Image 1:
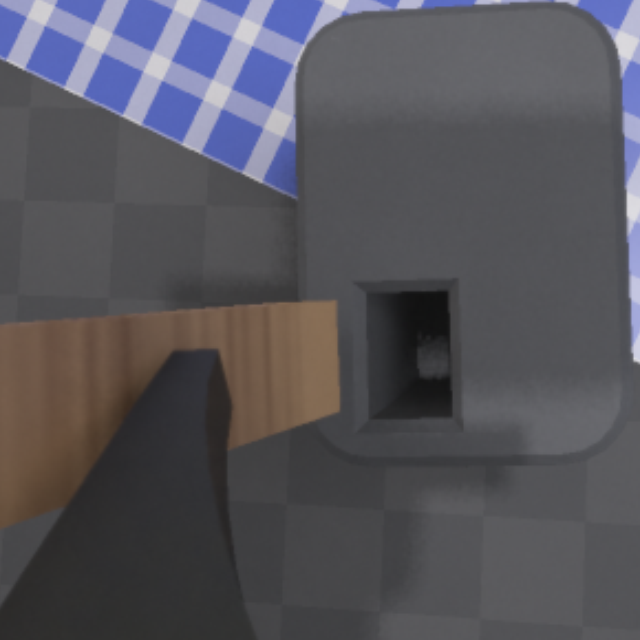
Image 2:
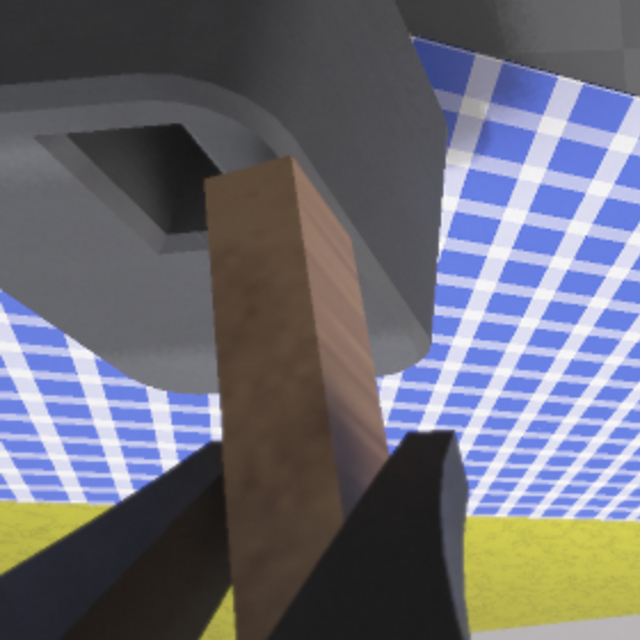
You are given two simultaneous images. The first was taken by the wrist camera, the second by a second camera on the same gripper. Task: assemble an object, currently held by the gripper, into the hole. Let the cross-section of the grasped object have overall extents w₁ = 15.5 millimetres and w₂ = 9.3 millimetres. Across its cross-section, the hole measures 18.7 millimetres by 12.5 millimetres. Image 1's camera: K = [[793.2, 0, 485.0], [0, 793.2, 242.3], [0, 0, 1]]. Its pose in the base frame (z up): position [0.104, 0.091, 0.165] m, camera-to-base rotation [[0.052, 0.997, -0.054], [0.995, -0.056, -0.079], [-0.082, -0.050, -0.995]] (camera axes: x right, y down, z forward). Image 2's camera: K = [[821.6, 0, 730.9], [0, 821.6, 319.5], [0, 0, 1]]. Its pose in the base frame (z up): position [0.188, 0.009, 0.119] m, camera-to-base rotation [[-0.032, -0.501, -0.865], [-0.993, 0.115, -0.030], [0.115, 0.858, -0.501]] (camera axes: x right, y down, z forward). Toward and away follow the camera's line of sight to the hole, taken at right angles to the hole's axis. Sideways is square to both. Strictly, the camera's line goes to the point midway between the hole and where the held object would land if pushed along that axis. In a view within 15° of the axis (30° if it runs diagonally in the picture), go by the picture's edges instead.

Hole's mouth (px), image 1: [406, 356]
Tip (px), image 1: [310, 355]
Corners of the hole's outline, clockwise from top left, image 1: [363, 293], [447, 290], [451, 420], [366, 421]
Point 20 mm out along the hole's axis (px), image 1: [376, 371]
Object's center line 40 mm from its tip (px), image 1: [84, 401]
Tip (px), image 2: [282, 208]
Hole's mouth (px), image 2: [170, 194]
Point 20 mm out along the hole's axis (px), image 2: [127, 341]
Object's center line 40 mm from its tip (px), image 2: [323, 520]
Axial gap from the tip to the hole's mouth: 3.3 mm
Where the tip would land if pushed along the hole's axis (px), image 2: [287, 187]
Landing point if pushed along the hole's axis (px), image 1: [317, 353]

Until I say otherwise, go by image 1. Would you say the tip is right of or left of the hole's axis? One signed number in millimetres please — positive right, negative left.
-13.3

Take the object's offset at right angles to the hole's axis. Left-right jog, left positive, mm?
-13.3 mm

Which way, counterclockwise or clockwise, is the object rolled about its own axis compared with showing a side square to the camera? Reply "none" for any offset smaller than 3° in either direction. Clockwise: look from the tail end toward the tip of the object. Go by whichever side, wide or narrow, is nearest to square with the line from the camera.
Clockwise

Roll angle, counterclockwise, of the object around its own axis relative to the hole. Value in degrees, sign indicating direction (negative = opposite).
0.8

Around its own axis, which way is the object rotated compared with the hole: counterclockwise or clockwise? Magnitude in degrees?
Counterclockwise, 0.8°

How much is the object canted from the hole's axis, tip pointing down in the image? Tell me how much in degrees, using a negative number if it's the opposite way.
-1.2

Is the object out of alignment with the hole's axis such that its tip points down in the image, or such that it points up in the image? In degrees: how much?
Up, 1.2°

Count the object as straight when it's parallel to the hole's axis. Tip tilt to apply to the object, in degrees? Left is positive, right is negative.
+14.4°

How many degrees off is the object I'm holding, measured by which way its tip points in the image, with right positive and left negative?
14.4°
